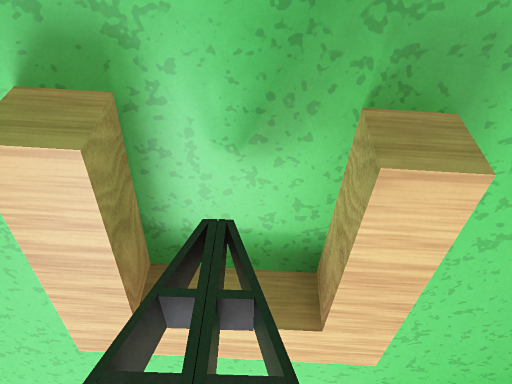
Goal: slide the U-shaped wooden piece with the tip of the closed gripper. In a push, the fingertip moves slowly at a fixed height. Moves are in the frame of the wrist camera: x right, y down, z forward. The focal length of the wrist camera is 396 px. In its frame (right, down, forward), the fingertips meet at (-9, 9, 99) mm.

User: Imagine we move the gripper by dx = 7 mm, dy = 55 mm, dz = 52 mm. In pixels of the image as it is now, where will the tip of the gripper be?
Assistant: (248, 360)

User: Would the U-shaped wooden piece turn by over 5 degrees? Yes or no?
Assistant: No

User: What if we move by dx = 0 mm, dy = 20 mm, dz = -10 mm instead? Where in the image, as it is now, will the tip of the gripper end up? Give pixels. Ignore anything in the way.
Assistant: (214, 321)

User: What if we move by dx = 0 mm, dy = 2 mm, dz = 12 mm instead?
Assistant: (222, 233)
